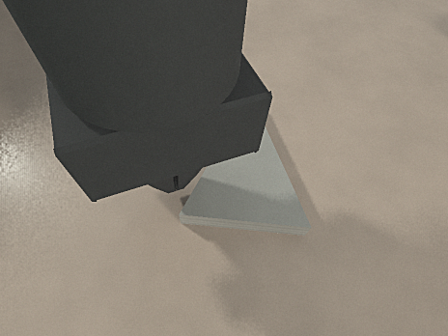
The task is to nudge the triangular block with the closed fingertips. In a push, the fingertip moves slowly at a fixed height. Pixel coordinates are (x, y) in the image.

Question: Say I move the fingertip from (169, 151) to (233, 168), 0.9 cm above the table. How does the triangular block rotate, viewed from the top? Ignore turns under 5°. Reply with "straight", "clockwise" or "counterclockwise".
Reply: straight

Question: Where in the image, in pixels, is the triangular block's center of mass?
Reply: (245, 175)
